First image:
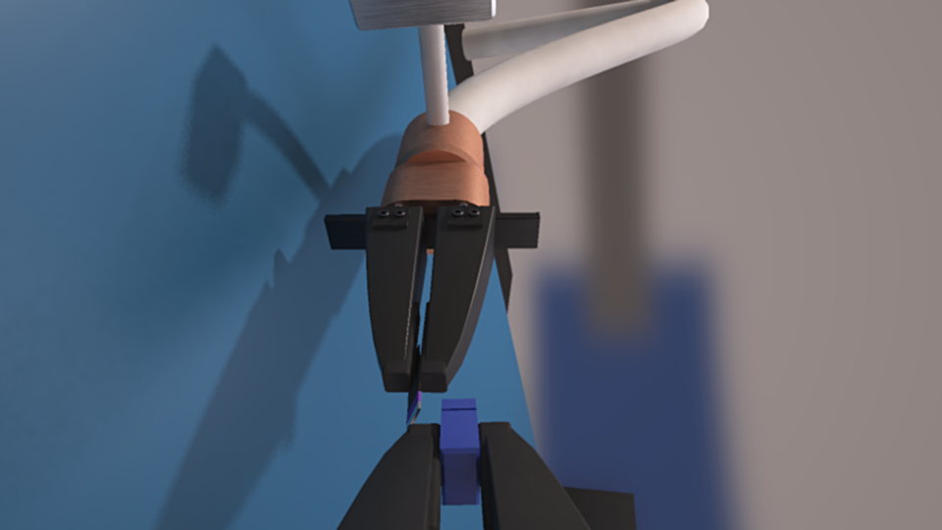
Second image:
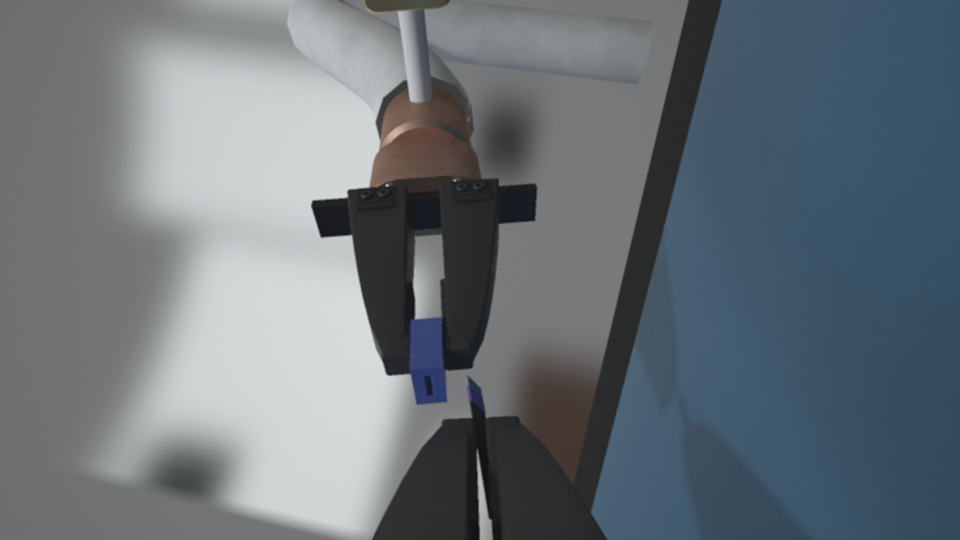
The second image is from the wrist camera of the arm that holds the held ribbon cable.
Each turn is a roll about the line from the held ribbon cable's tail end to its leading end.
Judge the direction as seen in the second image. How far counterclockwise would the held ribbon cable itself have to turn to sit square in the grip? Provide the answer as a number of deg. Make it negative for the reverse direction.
-26
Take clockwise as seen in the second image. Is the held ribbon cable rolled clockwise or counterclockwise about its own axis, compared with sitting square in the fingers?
counterclockwise
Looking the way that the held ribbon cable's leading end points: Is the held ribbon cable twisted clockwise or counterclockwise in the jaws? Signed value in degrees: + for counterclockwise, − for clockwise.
26
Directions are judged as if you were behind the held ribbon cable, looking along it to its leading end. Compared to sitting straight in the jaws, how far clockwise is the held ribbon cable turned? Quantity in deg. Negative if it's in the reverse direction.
-26
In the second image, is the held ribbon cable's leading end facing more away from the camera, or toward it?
away
